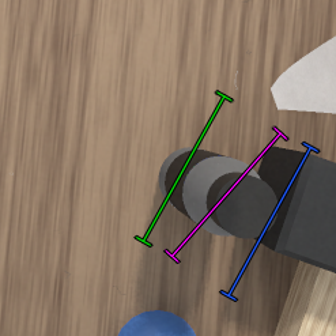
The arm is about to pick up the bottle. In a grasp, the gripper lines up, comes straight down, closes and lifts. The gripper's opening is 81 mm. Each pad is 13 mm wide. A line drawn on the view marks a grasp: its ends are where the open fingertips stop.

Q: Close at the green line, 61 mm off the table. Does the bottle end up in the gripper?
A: No
